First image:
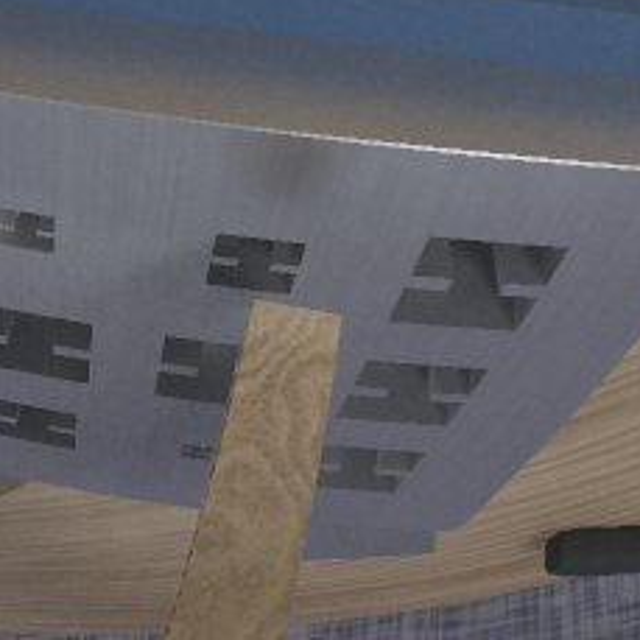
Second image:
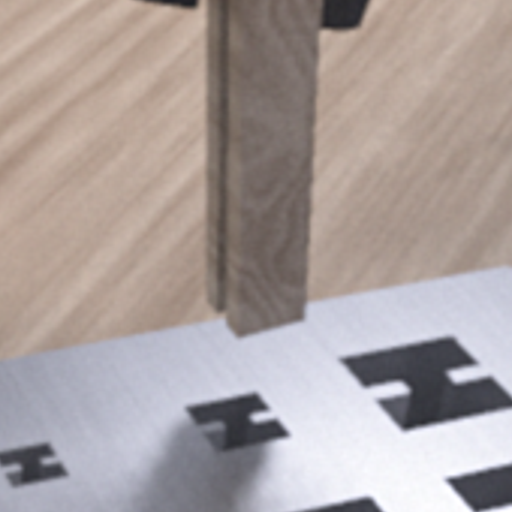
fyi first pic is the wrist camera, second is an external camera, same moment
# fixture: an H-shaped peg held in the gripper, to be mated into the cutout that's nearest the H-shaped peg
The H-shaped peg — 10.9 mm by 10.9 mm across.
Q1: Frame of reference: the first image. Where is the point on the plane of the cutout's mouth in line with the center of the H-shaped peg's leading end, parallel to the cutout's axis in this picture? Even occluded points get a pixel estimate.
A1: (294, 241)

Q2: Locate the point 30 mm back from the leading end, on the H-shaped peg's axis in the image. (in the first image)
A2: (242, 554)

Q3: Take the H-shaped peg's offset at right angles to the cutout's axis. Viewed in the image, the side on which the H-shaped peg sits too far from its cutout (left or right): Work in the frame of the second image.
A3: Right

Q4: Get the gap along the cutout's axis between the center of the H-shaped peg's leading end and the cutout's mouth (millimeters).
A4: 14.3 mm

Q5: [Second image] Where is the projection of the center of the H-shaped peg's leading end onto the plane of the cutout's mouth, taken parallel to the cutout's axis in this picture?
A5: (246, 392)

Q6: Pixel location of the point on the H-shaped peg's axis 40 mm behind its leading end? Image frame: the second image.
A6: (262, 44)

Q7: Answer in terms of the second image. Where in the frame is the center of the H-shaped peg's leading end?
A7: (255, 310)

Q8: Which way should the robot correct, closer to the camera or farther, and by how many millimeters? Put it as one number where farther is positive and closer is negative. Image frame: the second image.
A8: -7.9 mm

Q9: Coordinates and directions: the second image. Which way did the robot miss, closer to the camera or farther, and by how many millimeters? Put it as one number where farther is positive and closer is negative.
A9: +7.9 mm

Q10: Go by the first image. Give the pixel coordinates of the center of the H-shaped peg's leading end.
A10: (289, 330)

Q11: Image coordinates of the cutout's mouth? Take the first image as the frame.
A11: (254, 265)

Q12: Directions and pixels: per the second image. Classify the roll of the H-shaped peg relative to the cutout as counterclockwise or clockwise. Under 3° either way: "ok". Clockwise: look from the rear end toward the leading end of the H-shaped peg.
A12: ok

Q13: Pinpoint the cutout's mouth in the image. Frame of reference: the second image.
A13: (237, 421)

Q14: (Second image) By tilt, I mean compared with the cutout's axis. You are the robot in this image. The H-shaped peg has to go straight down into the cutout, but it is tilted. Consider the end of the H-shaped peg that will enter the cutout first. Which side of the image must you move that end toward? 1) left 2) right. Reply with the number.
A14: 1

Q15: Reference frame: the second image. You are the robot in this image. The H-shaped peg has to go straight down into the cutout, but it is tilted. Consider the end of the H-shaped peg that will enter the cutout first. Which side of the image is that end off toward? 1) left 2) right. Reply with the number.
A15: 2

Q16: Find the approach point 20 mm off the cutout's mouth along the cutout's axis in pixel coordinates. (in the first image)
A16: (241, 390)

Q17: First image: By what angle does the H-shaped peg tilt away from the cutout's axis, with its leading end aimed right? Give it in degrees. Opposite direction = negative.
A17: +5.0
